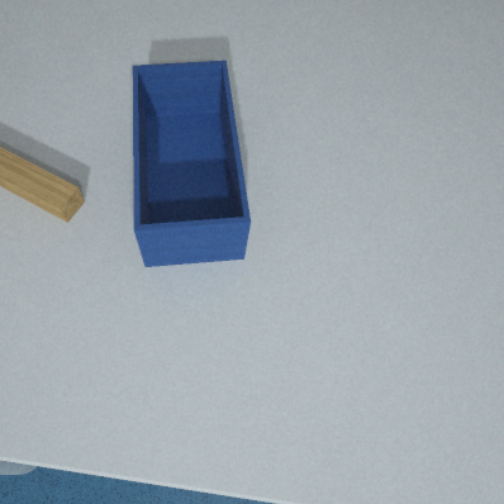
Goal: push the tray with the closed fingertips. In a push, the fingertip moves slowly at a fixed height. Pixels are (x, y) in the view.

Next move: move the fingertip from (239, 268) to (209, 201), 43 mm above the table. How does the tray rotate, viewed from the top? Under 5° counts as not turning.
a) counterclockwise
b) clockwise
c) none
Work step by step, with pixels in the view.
In the view, it goes mostly up.
The center of mass is at (187, 164). Projected to the push's height, it's at (186, 149).
The push's line passes through the center of mass.
Pushing up, through the center of mass, slides it with almost no turn.
Answer: c
